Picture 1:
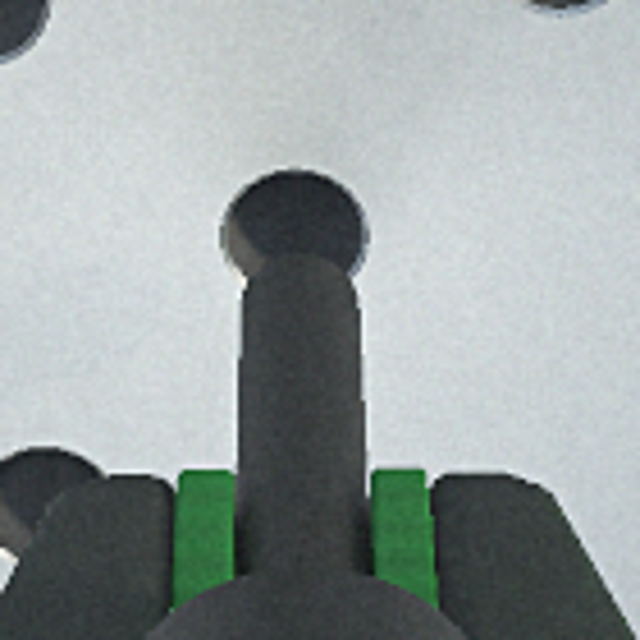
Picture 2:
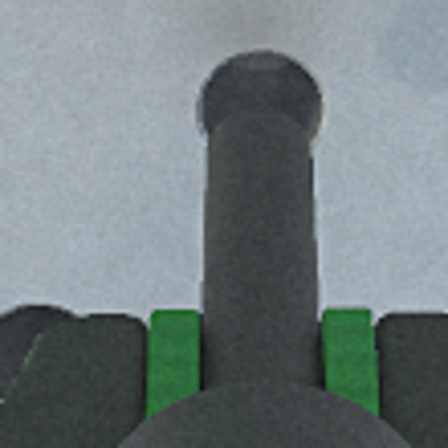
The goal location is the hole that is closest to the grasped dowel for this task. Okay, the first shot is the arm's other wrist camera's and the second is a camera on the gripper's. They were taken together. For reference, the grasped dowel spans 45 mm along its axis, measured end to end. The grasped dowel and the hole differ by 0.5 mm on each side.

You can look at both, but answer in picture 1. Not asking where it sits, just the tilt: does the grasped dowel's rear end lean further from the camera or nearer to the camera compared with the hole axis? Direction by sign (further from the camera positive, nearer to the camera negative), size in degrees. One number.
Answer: -2

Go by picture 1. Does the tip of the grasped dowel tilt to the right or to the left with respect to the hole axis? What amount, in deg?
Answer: 0 degrees

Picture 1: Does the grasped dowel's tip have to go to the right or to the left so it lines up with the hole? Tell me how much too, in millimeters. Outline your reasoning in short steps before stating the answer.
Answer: Tip at (299, 303), hole at (294, 237)
Gap along the axis ≈ 6.4 mm
Pushed straight in, it lands at (299, 243)
Its miss has a component of 4.3 px to the right
Scale that way ≈ 20.91 px/mm
Offset = 4.3 / 20.91 = 0.2 mm
=> 0.2 mm left

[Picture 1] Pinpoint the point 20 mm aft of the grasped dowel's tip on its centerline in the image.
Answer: (302, 505)

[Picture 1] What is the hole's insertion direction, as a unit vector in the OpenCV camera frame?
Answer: [-0.01, -0.44, 0.90]

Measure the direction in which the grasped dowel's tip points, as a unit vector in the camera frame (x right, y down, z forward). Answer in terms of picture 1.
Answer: [0.00, -0.41, 0.91]

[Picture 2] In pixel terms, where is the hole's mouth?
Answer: (262, 111)

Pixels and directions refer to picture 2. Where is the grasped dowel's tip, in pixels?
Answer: (258, 151)

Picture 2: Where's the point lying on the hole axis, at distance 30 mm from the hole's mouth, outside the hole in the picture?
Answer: (266, 353)

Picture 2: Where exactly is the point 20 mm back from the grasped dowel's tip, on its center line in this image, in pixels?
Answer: (261, 328)

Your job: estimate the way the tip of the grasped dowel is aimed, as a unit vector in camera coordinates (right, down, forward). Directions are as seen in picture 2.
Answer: [0.00, -0.41, 0.91]

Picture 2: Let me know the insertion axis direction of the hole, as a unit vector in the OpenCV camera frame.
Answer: [0.00, -0.37, 0.93]

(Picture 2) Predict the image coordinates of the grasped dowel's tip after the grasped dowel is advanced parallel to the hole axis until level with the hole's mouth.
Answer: (258, 106)
